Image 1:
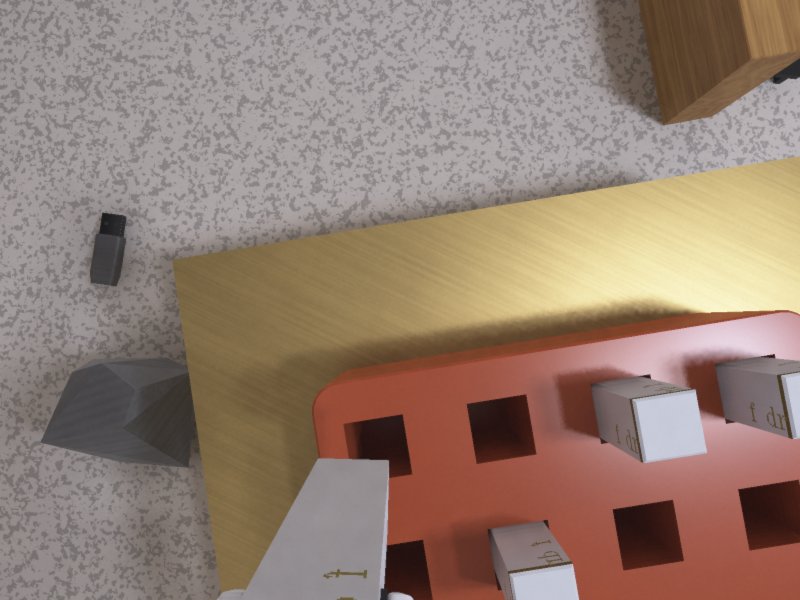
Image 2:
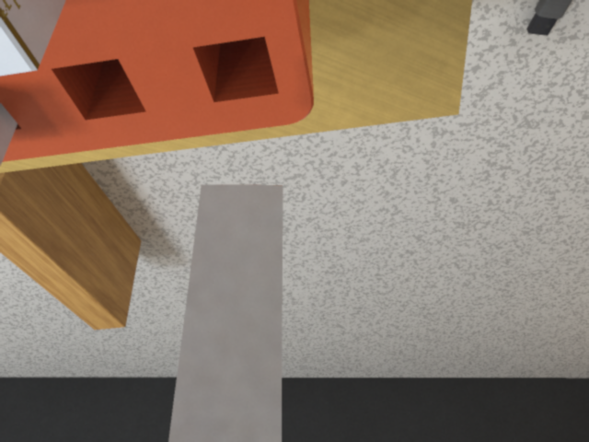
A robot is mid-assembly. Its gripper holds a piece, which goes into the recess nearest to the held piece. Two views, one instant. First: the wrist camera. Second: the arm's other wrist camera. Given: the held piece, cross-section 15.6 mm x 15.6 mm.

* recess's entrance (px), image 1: (377, 449)
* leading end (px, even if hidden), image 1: (352, 494)
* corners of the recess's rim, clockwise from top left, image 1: (343, 423), (402, 414), (412, 474), (352, 484)
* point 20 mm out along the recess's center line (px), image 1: (374, 465)
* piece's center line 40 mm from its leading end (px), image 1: (331, 576)
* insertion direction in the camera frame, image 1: [0.02, 0.04, 1.00]
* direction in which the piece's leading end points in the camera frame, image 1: [0.01, 0.02, 1.00]
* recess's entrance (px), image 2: (237, 71)
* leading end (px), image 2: (244, 207)
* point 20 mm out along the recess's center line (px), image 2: (233, 128)
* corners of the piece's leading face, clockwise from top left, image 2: (205, 184), (279, 185), (279, 228), (212, 228)
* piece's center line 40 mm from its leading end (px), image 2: (232, 405)
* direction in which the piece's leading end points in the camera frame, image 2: [-0.01, -0.81, 0.59]
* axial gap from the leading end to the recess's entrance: 43 mm
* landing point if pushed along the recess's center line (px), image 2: (251, 69)
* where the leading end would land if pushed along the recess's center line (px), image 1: (365, 451)
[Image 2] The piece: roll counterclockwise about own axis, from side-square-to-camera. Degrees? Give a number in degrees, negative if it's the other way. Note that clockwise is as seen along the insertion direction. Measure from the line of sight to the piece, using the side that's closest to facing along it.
5
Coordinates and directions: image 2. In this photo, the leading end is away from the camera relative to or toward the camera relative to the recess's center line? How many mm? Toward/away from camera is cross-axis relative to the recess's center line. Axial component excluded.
toward, 1 mm
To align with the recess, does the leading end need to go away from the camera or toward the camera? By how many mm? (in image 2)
away, 1 mm
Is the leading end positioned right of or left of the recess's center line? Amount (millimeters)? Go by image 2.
right, 3 mm
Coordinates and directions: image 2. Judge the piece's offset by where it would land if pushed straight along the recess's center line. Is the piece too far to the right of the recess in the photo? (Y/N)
Y
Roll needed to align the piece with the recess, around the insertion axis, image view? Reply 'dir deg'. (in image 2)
ccw 11
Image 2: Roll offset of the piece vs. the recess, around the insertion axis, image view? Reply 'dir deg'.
cw 11
